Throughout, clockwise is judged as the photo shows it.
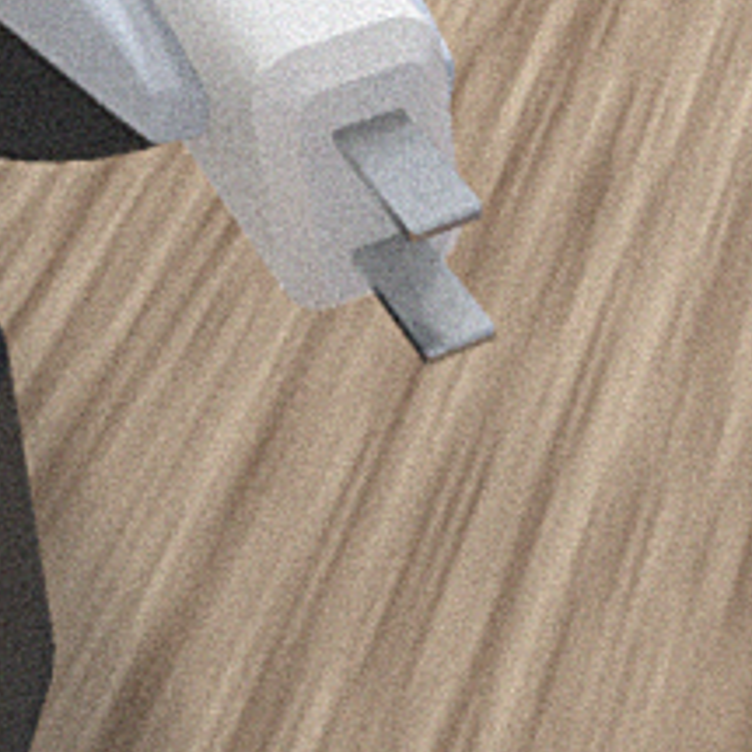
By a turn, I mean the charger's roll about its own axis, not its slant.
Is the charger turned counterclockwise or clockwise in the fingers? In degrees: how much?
counterclockwise, 14°
